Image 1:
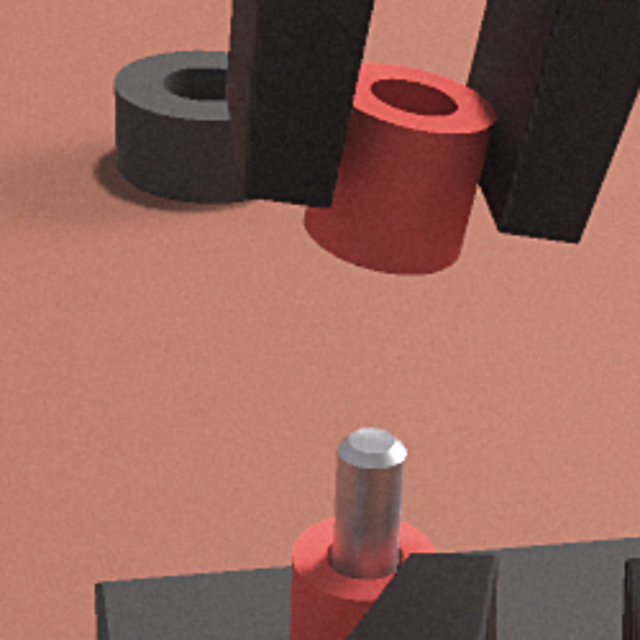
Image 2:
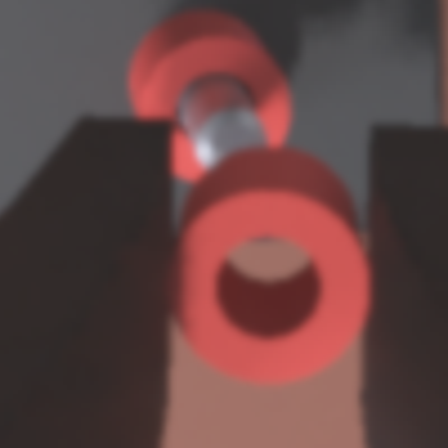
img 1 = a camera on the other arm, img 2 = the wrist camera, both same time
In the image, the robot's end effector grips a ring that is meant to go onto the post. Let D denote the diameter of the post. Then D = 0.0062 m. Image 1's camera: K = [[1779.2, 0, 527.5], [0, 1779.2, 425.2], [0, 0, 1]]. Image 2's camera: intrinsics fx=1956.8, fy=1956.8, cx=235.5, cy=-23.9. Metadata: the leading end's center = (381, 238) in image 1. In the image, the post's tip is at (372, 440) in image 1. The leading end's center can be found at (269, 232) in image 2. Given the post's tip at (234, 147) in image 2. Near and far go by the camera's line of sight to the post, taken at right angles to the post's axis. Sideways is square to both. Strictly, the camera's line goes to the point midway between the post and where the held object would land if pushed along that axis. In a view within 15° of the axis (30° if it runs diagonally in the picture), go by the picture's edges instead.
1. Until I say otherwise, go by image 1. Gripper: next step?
Tilt the ring's rear end 9 degrees to the left, pivoting on its leading end. Shift the ring 1.2 mm nearer to the camera. Then slide it straight on.
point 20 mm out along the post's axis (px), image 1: (384, 242)
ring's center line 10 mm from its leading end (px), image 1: (406, 130)
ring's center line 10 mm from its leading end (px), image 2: (268, 274)
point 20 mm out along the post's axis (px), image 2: (268, 217)
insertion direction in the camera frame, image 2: [-0.13, -0.17, 0.98]
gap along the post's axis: 19.8 mm
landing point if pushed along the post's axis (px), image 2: (234, 161)
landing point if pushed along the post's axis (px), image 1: (369, 433)
